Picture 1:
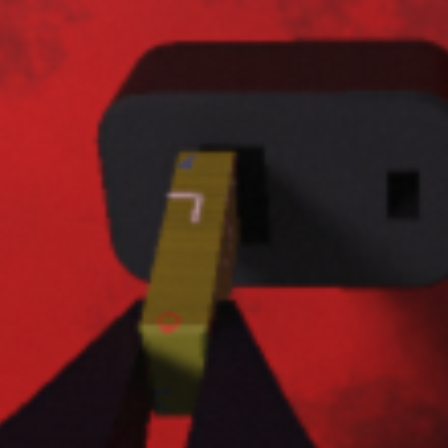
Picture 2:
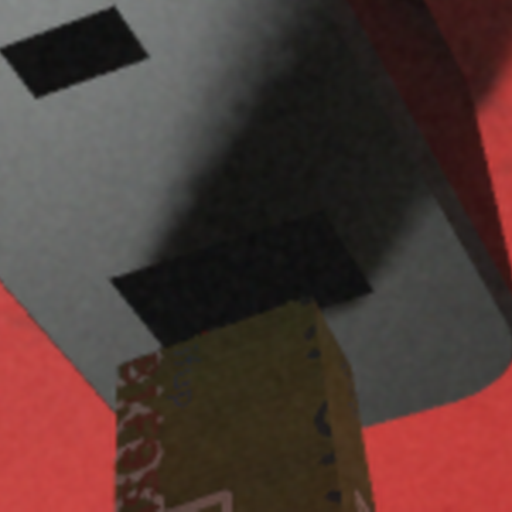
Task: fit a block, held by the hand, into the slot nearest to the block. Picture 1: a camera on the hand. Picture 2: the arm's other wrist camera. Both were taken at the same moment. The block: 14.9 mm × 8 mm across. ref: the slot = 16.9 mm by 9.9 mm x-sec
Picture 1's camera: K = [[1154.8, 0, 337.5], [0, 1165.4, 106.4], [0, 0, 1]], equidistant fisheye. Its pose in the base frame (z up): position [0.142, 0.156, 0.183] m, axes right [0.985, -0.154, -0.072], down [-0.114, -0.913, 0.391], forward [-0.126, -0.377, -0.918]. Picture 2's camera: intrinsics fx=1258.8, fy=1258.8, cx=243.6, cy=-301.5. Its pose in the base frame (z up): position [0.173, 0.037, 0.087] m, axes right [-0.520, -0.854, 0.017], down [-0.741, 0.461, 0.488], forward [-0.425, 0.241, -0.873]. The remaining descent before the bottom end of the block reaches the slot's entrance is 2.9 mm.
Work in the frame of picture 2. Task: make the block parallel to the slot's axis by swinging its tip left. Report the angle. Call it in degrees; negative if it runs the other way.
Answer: -3
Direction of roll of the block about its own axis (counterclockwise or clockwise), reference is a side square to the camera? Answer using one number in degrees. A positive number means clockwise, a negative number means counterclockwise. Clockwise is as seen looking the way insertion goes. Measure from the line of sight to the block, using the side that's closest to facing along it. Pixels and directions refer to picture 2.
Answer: -20
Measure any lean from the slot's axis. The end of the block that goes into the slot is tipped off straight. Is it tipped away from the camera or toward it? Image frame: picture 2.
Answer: away
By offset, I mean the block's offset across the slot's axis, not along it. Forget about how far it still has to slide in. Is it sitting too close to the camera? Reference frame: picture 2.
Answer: No
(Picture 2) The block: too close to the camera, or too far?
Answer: Too far
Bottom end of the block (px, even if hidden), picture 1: x=209, y=191
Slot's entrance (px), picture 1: x=236, y=196
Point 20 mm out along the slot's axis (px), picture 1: x=214, y=263
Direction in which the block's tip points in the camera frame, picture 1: [0.00, -0.47, 0.88]
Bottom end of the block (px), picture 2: x=234, y=356
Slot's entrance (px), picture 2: x=242, y=285
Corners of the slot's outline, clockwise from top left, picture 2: x=107, y=279, x=322, y=210, x=374, y=292, x=168, y=355
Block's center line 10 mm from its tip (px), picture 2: x=244, y=490
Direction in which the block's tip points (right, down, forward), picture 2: [-0.07, -0.40, 0.92]
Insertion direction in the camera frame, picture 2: [-0.02, -0.49, 0.87]
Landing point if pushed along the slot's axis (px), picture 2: x=234, y=320
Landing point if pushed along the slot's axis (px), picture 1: x=213, y=183
